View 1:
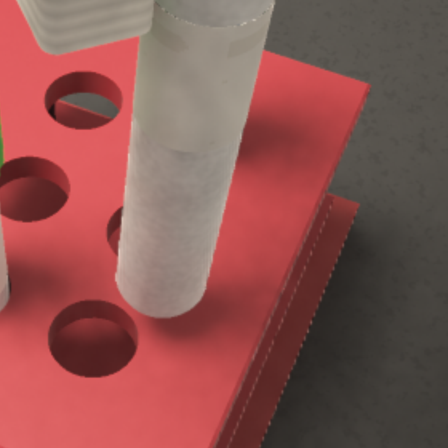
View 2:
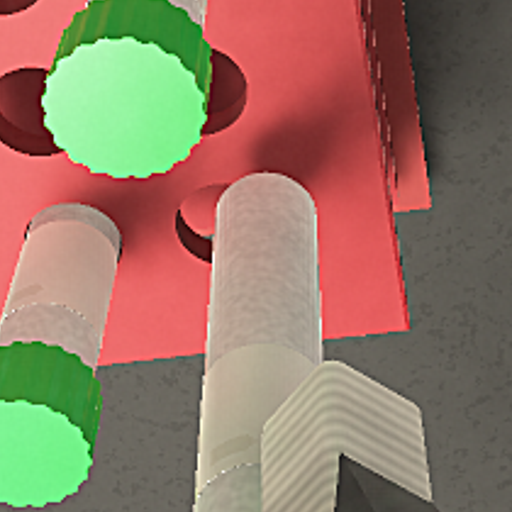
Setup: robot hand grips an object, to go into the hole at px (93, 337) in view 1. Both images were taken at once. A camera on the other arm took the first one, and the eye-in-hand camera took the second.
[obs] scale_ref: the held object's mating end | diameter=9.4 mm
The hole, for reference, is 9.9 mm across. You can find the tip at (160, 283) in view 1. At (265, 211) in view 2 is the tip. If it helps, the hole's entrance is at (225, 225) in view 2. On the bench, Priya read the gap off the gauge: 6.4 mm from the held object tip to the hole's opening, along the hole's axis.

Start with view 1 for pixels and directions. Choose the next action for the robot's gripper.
Tilt the object's rear end 2° left, pivoting on its tip. Shift the object 6.8 mm left and 3.2 mm toward the camera. Then guide it straight in.
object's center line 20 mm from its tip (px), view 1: (182, 153)
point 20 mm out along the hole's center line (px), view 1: (93, 225)
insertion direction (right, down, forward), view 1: [-0.01, 0.49, 0.87]
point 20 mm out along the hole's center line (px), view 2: (212, 360)
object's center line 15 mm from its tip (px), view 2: (264, 309)
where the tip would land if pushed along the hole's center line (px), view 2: (268, 173)
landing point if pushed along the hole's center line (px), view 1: (156, 316)
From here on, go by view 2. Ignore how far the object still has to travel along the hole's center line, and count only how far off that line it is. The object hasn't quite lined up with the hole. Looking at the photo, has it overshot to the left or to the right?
It has overshot to the right.
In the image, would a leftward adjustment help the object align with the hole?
Yes
